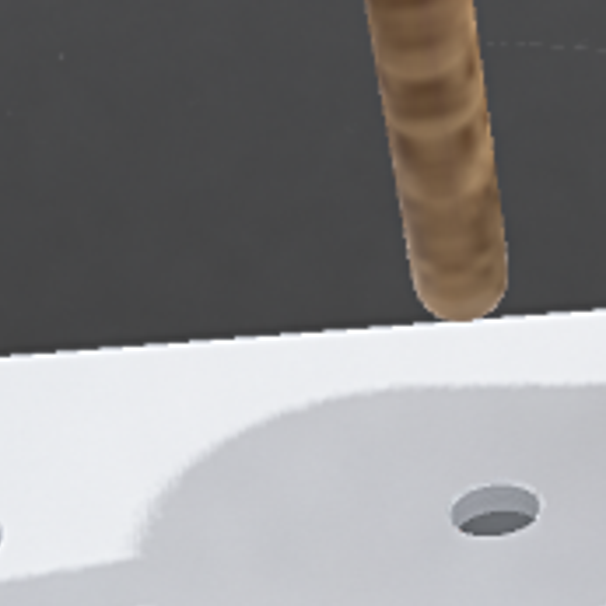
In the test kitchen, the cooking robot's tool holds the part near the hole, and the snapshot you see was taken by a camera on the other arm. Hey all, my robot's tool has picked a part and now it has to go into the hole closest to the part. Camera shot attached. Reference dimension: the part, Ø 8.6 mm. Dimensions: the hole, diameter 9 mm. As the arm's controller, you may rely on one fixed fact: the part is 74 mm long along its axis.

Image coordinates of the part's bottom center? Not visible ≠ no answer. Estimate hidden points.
(467, 315)

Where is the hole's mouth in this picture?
(494, 506)

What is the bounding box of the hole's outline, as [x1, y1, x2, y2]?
[449, 481, 539, 533]

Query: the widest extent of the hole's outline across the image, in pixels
90

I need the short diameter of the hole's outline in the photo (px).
51

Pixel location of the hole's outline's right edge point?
(539, 501)

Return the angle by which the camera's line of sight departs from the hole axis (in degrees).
56

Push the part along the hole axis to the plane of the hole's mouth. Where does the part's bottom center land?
(491, 519)

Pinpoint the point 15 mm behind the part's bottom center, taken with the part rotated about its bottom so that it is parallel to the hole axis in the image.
(448, 157)

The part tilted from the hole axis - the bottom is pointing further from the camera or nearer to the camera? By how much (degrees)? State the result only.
1 deg nearer

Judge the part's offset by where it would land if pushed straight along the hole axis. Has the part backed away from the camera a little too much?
No

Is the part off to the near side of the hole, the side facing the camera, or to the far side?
near

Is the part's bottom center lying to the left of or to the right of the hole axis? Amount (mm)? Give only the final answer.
0.5 mm left

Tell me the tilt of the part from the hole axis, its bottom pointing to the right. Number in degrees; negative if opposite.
2

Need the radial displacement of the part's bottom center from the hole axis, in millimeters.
2.1

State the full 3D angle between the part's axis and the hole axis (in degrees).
2
